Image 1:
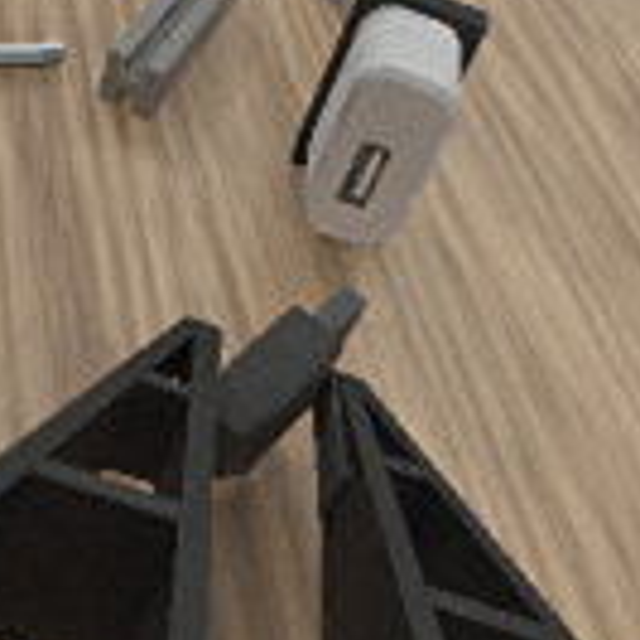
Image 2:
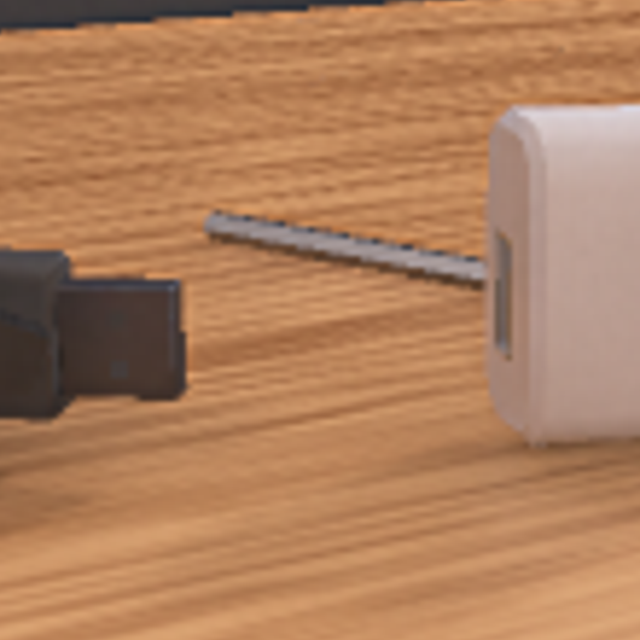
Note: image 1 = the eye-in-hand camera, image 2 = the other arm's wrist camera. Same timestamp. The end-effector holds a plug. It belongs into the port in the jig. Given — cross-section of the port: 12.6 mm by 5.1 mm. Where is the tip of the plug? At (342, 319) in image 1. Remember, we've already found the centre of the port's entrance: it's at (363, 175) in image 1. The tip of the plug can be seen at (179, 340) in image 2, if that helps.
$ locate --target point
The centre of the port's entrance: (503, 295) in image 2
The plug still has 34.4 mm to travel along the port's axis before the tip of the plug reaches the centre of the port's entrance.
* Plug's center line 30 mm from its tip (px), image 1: (233, 423)
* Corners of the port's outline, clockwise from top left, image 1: (364, 140), (392, 151), (363, 209), (336, 198)
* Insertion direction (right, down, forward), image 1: [0.13, -0.69, 0.71]
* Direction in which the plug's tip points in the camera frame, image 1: [0.52, -0.50, 0.69]
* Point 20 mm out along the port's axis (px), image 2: (318, 304)
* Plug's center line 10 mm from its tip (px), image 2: (82, 336)
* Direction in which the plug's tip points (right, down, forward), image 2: [1.00, 0.04, 0.01]
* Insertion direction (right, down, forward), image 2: [0.90, -0.08, 0.42]
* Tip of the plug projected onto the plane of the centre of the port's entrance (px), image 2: (504, 323)
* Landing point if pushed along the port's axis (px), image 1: (357, 189)

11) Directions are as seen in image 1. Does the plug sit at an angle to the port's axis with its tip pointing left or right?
Right

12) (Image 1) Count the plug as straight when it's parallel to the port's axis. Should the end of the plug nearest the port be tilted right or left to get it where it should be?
left

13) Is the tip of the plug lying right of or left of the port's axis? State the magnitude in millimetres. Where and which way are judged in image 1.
Left, 0.7 mm

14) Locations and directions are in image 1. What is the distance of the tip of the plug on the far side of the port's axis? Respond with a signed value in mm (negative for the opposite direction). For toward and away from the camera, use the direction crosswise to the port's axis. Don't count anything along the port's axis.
3.0

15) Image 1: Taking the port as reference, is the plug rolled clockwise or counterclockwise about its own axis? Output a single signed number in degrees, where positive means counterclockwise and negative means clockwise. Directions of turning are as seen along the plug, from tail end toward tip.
-0.8

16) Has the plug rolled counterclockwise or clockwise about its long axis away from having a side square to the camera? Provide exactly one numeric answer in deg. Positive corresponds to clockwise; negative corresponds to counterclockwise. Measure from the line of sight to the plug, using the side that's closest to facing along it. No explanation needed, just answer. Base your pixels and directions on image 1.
-12.7

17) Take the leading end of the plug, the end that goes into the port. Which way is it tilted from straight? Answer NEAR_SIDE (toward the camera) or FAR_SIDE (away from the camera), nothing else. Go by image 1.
FAR_SIDE

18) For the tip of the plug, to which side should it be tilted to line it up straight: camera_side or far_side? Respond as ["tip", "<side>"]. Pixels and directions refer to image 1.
["tip", "camera_side"]
